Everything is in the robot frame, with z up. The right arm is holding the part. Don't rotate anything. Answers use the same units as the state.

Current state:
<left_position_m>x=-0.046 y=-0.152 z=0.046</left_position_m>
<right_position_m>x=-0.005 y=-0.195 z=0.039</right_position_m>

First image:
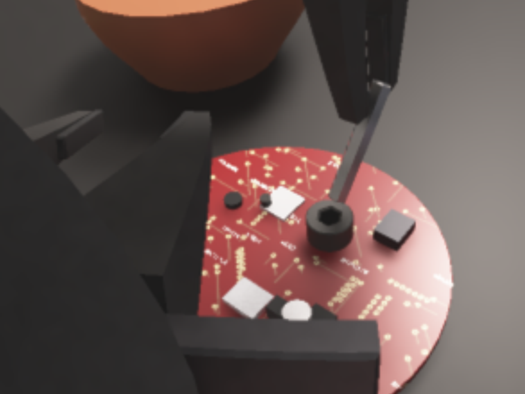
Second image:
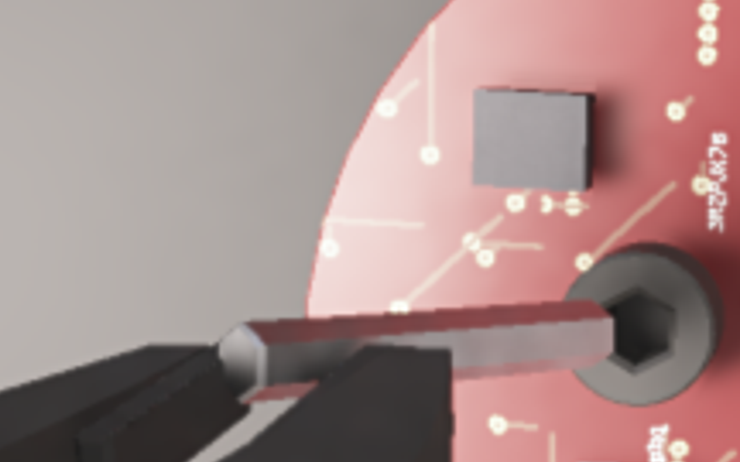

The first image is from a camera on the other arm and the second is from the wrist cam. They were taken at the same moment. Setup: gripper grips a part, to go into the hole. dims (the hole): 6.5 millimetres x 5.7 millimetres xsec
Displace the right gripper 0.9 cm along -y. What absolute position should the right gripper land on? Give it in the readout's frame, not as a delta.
x=-0.005 y=-0.204 z=0.039
